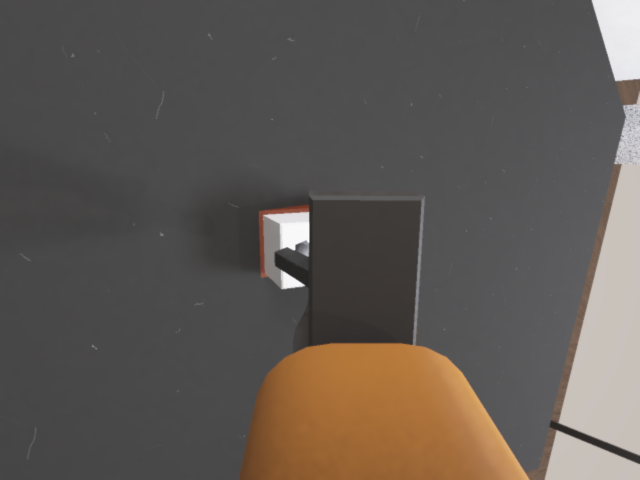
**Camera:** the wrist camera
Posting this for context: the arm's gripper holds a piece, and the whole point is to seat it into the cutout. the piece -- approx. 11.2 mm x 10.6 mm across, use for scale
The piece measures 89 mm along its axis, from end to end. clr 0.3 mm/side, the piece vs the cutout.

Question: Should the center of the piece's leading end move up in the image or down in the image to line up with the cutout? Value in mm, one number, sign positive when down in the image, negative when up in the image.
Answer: 3.1
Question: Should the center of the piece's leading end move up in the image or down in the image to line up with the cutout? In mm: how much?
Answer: 3.1 mm down
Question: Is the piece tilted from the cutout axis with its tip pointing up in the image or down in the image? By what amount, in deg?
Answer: 4° down
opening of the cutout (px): [303, 250]
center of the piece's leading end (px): [283, 258]
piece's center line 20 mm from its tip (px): [296, 265]
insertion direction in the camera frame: [-0.38, -0.19, 0.90]
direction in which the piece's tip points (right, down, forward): [-0.37, -0.12, 0.92]
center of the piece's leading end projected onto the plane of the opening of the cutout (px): [269, 247]
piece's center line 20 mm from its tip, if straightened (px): [297, 268]
